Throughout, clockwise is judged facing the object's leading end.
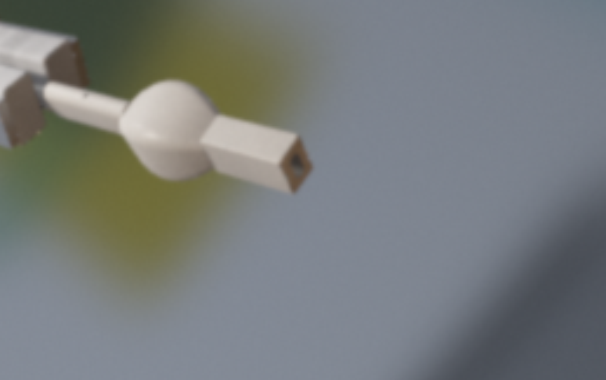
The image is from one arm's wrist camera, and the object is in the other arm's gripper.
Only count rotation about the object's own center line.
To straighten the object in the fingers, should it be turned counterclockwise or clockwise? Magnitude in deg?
19 deg clockwise
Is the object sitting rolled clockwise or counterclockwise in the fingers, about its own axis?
Counterclockwise
